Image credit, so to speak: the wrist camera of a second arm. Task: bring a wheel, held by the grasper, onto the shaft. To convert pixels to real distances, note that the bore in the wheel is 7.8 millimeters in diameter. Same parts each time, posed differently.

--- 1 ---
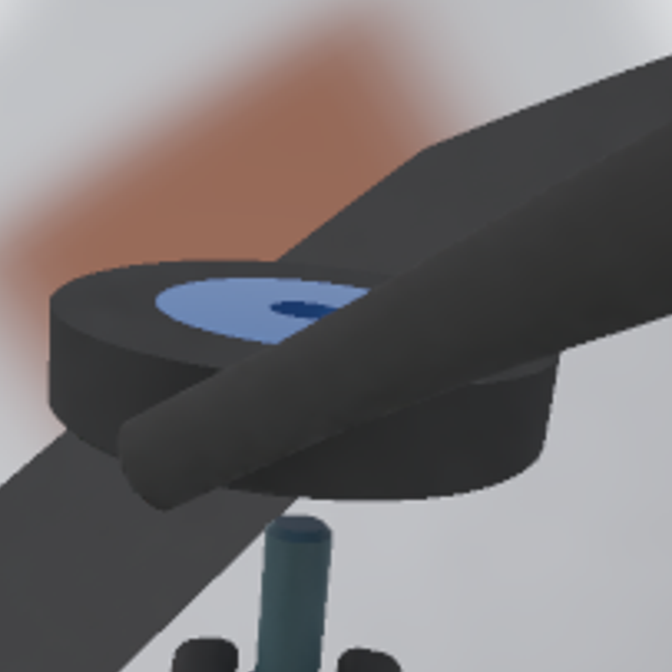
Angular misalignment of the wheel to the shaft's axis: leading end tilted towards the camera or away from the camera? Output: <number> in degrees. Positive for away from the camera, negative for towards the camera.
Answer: 2.5
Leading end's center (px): (296, 409)
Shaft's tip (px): (299, 522)

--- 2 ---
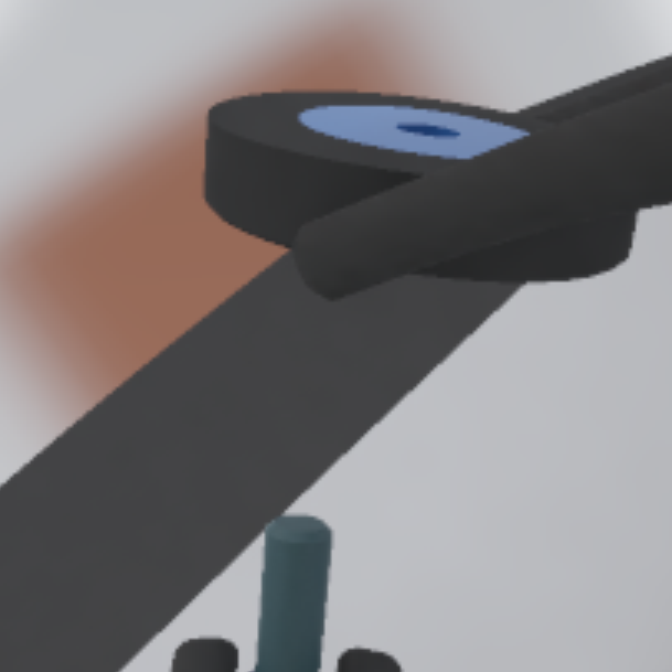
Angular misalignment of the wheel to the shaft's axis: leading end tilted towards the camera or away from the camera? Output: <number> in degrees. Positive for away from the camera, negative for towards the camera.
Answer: 9.0
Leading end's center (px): (417, 215)
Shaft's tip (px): (299, 522)

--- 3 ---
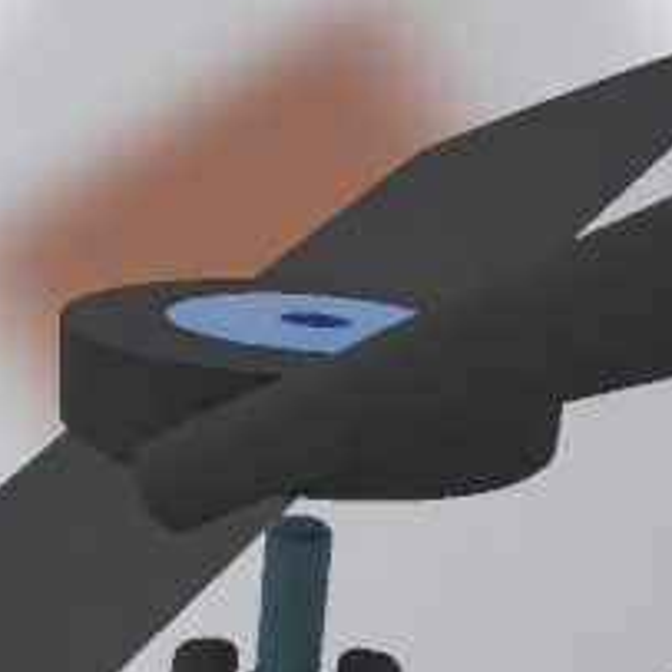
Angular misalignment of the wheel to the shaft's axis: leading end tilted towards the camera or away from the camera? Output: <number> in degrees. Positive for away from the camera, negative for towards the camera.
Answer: 0.0
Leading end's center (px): (308, 420)
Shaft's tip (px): (299, 522)

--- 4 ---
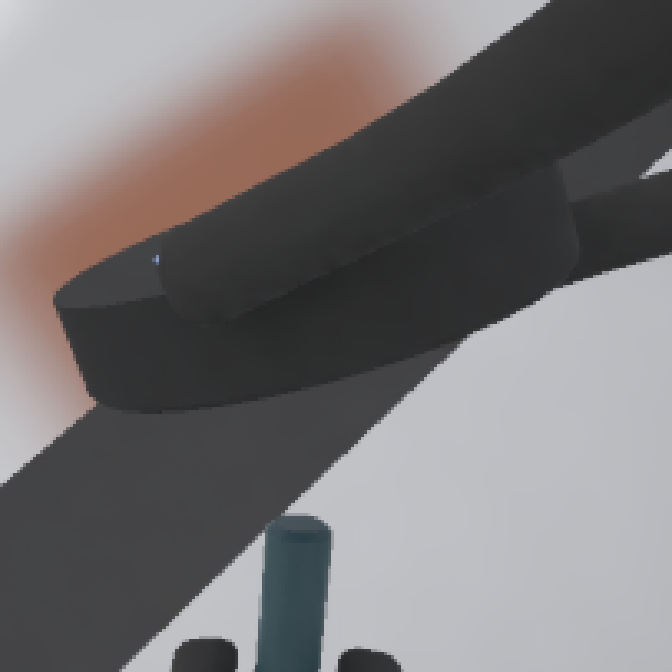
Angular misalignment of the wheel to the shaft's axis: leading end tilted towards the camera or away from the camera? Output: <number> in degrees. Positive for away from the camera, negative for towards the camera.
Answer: 3.3
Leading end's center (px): (331, 312)
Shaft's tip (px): (299, 522)

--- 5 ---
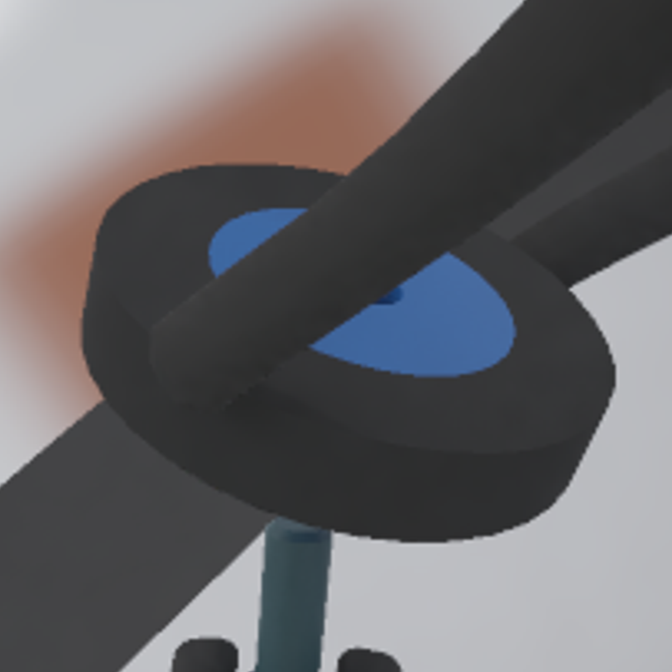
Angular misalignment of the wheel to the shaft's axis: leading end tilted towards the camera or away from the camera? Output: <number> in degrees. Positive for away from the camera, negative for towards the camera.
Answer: 19.0
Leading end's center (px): (335, 373)
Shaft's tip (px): (299, 522)

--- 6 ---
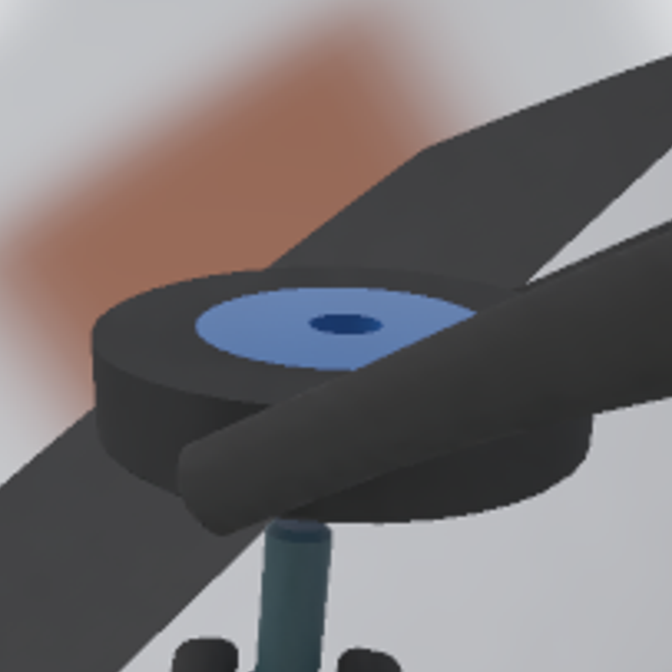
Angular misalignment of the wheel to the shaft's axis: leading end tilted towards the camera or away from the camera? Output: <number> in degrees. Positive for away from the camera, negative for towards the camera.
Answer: 5.2
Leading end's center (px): (343, 421)
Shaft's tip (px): (299, 522)

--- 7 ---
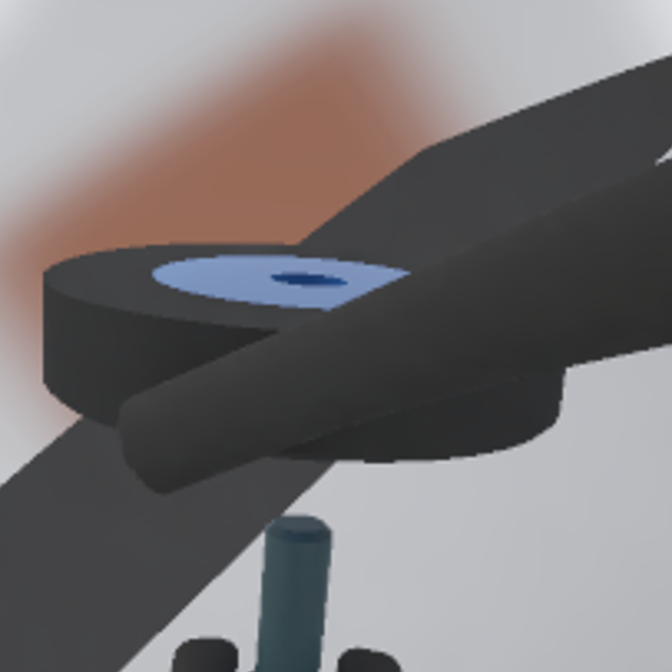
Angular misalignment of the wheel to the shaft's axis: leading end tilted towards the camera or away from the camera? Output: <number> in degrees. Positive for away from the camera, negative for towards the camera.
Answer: 0.4
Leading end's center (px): (301, 384)
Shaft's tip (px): (299, 522)

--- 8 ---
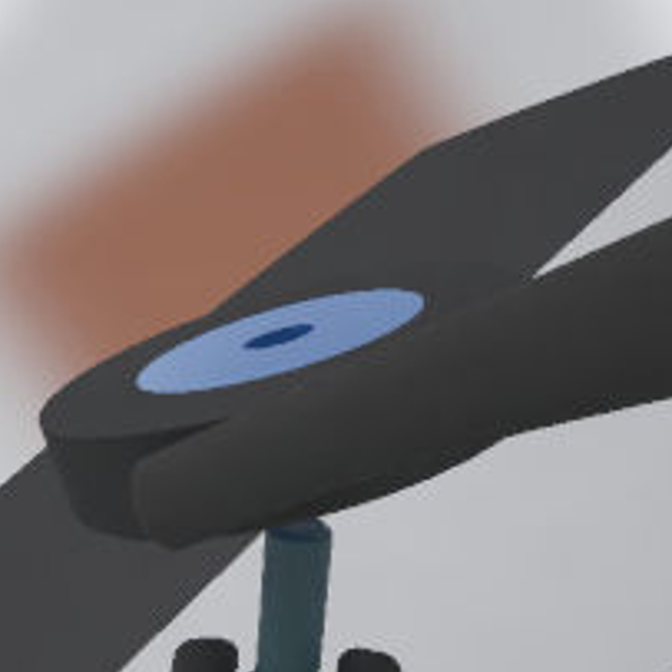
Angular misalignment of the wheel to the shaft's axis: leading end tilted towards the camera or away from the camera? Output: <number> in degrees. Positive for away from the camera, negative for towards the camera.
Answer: 1.9
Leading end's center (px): (307, 432)
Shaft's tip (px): (299, 522)
